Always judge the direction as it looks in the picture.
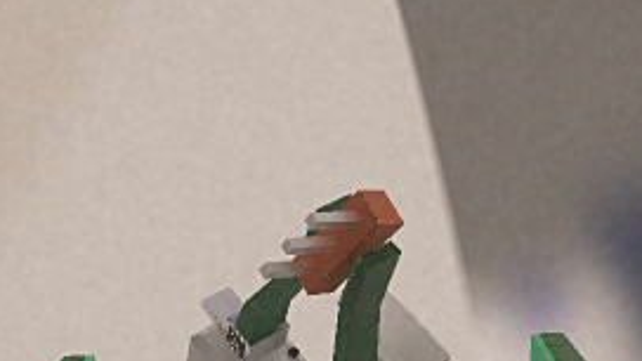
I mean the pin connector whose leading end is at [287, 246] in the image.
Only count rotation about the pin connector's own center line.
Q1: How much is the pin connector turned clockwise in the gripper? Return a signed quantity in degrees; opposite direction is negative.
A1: 7
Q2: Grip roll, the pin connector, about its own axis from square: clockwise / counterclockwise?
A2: Clockwise
